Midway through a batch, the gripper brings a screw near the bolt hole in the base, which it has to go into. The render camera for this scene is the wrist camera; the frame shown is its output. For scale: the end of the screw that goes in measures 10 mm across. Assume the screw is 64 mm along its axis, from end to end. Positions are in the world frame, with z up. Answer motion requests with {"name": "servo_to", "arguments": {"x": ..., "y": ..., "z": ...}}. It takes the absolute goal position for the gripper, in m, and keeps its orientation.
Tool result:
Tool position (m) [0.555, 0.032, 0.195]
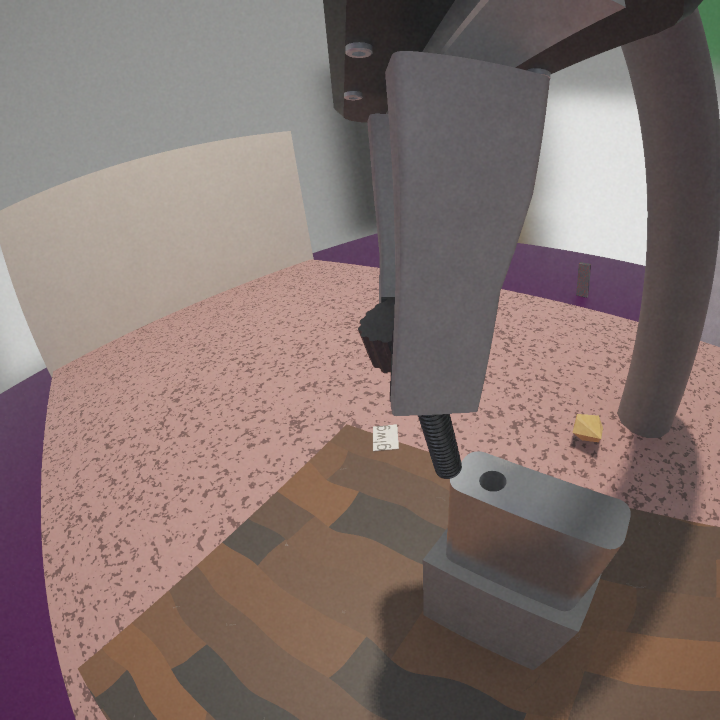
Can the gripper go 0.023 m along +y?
{"name": "servo_to", "arguments": {"x": 0.555, "y": 0.055, "z": 0.195}}

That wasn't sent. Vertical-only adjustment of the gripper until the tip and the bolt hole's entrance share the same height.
{"name": "servo_to", "arguments": {"x": 0.555, "y": 0.032, "z": 0.184}}
